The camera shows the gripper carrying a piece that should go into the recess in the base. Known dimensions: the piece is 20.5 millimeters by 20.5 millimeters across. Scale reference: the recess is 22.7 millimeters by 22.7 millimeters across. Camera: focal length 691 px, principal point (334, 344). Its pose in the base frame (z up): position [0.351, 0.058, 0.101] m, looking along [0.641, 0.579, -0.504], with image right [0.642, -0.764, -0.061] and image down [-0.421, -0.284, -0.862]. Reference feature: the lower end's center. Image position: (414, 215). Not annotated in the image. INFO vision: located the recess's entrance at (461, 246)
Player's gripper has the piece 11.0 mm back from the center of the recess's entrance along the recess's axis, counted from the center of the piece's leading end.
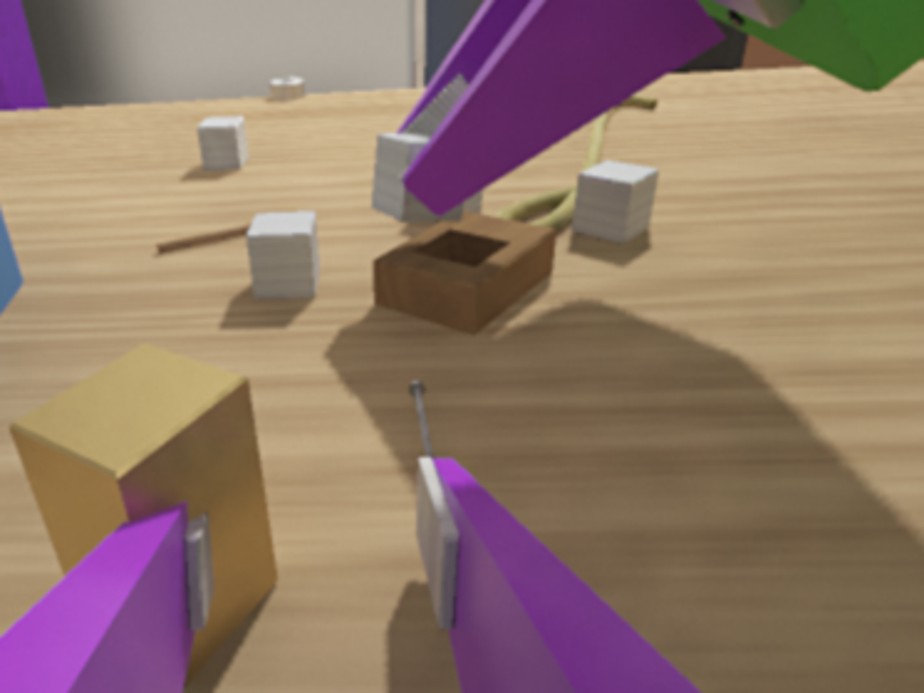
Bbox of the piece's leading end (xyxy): [373, 209, 458, 222]
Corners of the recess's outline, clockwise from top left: (411, 251), (449, 228), (512, 242), (475, 267)
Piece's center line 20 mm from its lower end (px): (422, 148)
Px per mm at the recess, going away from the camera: 1.2
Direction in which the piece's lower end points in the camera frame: [-0.07, 0.93, 0.37]
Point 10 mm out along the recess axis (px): (462, 216)
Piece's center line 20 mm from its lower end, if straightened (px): (414, 150)
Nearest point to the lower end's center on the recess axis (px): (462, 213)
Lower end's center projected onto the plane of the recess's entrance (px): (415, 248)

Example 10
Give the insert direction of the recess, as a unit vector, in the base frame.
[0.00, 0.00, -1.00]

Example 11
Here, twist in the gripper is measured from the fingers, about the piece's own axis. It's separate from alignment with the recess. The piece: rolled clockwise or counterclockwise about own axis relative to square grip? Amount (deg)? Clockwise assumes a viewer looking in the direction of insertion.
Counterclockwise, 22.6°

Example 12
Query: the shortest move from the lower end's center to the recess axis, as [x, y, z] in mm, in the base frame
[9.0, -11.5, 0.0]

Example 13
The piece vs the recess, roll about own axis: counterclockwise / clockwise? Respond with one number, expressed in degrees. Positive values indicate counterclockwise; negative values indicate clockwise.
-27.4

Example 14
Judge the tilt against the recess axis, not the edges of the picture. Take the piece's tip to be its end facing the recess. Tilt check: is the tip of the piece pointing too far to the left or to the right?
left

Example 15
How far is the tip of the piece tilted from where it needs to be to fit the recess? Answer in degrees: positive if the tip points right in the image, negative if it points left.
-6.2°

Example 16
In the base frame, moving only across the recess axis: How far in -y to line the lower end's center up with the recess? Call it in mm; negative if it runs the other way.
11.5

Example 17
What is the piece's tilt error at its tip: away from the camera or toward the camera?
The tip is off by 9.7° toward the camera.
